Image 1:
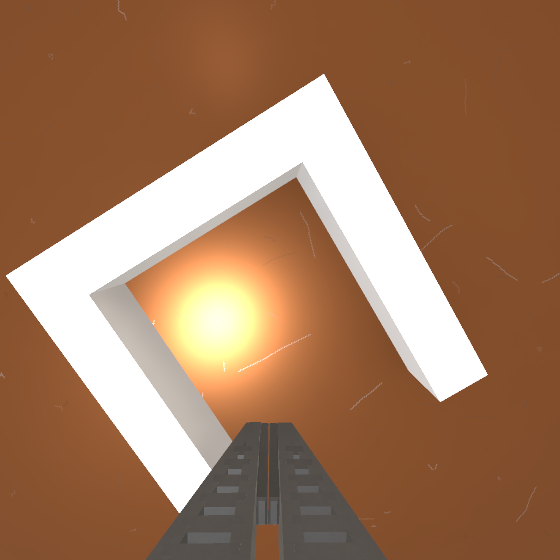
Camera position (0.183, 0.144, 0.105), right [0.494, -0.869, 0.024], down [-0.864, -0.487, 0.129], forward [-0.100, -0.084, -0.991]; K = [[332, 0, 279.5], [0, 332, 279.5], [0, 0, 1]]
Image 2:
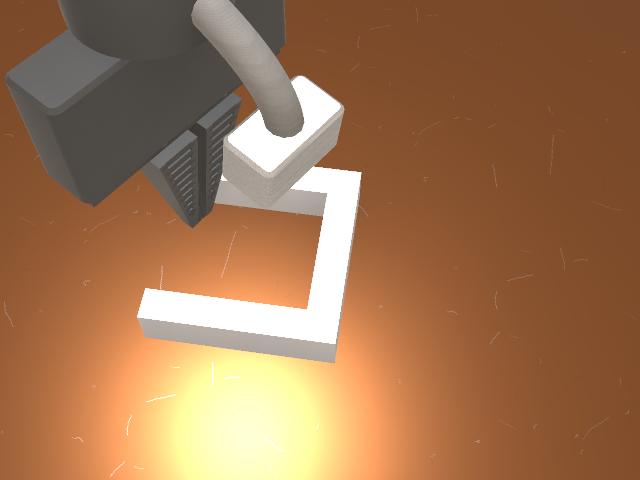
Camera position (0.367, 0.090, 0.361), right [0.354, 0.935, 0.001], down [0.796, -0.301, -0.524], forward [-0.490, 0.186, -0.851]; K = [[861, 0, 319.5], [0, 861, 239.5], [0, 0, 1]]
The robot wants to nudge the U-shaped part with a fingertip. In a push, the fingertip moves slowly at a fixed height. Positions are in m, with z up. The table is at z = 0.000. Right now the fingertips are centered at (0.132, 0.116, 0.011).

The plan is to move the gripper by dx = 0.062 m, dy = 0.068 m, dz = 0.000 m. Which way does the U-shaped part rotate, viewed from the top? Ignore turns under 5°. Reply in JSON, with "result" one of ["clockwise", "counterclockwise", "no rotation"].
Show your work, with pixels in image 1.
The push goes from (268, 432) to (159, 128).
In image 1, it goes mostly up.
The center of mass is at (239, 289).
The push's line passes left of the center of mass.
Pushing up, left of the center of mass, turns it clockwise.
Answer: {"result": "clockwise"}

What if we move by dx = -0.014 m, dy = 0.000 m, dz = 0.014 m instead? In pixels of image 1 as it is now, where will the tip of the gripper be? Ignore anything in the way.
(243, 505)

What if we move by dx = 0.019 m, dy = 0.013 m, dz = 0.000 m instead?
(263, 361)

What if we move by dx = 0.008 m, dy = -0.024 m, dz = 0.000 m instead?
(349, 444)
